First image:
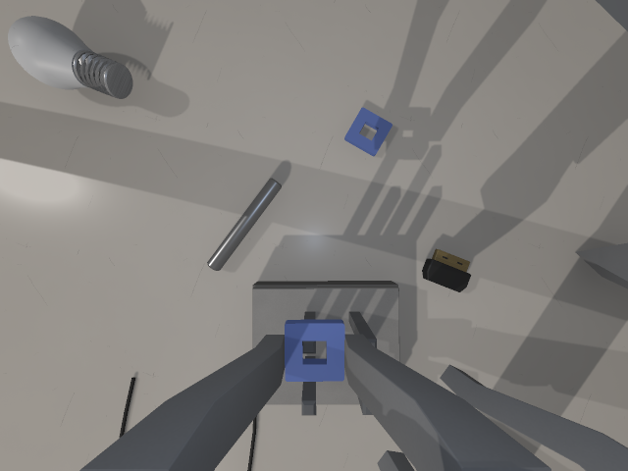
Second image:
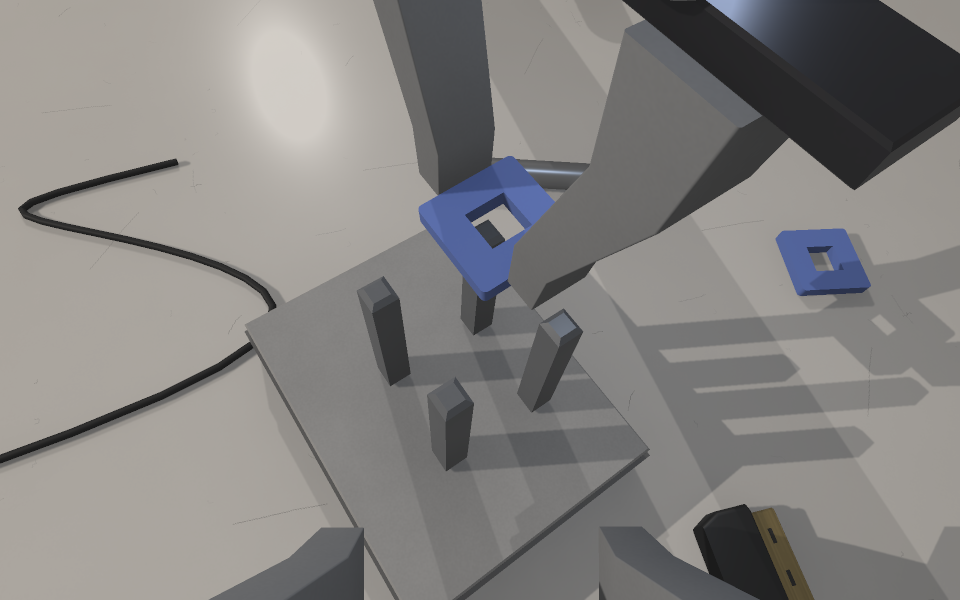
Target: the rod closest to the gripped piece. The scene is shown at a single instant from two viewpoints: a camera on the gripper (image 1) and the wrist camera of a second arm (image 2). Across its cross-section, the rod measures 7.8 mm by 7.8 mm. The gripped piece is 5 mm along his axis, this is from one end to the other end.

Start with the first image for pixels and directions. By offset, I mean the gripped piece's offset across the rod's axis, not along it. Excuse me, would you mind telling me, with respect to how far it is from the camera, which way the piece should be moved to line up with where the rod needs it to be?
Farther from the camera
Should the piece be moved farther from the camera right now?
Yes
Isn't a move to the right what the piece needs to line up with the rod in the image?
No
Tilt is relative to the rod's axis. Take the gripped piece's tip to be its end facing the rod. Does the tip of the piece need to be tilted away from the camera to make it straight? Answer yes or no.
yes
